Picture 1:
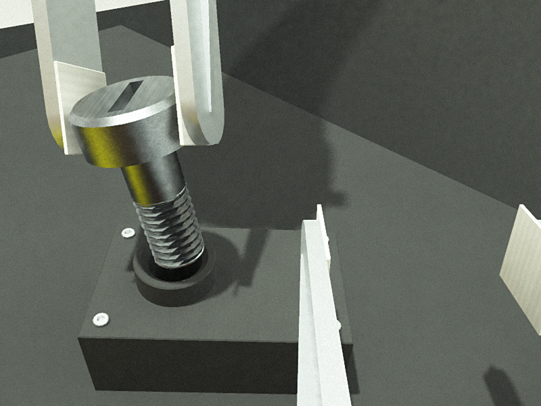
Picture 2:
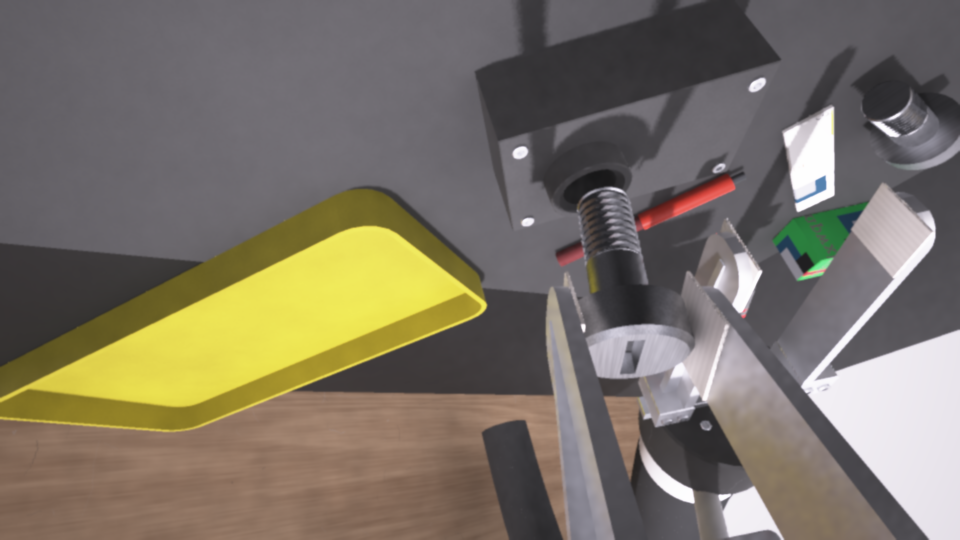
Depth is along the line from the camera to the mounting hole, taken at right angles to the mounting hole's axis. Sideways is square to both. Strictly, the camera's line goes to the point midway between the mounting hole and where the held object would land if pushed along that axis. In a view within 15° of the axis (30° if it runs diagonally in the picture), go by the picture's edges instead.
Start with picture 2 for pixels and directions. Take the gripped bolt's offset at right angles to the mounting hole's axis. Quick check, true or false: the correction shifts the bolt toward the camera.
True
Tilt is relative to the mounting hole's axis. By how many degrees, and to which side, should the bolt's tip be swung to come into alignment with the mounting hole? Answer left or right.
10 degrees, left
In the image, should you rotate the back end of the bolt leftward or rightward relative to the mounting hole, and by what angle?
Rightward, 10°
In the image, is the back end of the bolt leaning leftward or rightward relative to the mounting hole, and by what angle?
Leftward, 10°
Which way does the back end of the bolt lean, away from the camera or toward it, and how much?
Toward the camera, 10 degrees.
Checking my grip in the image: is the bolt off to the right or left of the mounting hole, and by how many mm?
Right, 2 mm
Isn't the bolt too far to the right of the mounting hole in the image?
Yes
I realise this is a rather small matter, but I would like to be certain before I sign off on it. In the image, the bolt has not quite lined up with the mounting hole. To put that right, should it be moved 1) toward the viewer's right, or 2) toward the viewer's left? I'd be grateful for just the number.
2
